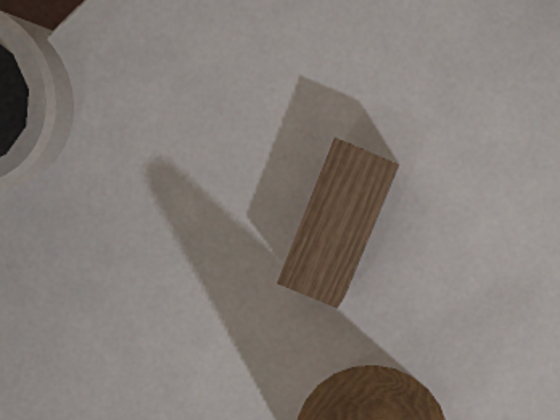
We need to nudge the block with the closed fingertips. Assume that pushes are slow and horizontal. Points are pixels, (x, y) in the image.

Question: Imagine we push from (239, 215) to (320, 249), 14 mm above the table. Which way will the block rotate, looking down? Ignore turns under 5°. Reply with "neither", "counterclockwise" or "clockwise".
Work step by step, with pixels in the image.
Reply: In the image, it goes mostly right.
The center of mass is at (340, 221).
The push's line passes below the center of mass.
Pushing right, below the center of mass, turns it counterclockwise.
Answer: counterclockwise
